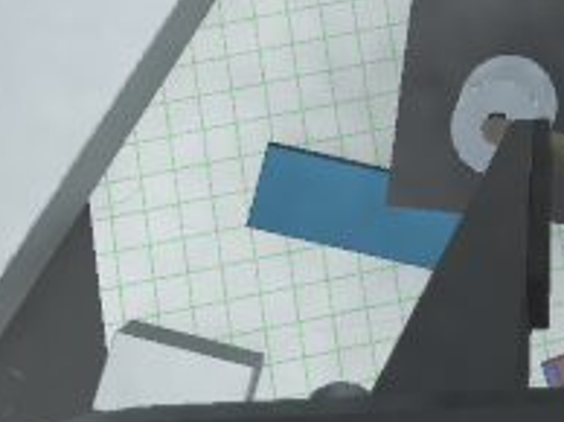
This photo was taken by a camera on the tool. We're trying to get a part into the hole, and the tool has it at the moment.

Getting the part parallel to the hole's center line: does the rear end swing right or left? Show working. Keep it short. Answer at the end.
Tip at (494, 130)
30 mm back along its center line: (534, 143)
If it were straight, that would be at (475, 168)
The difference has a component of 57.6 px right
At about 6.23 px/mm, that's 57.6 / 6.23 = 9.2 mm
Its rear end leans asin(9.2 / 30) = 18° that way, so its tip points left
Answer: left
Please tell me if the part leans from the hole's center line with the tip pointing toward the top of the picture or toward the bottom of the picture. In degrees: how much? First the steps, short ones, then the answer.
Tip at (494, 130)
30 mm back along its center line: (534, 143)
If it were straight, that would be at (475, 168)
The difference has a component of 22.1 px toward the top of the picture
At about 6.42 px/mm, that's 22.1 / 6.42 = 3.4 mm
Its rear end leans asin(3.4 / 30) = 7° that way, so its tip points toward the bottom of the picture
Answer: 7° down
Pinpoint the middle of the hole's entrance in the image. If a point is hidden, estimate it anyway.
(496, 127)
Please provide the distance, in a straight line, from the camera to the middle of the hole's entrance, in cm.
16.7 cm
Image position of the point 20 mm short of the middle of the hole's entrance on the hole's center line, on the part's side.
(485, 149)
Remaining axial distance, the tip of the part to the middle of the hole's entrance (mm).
Hard to tell when looking along the axis: roughly 0 to 8 mm. A look from the side would settle it.
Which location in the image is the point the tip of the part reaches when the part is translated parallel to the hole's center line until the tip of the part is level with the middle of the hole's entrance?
(496, 127)
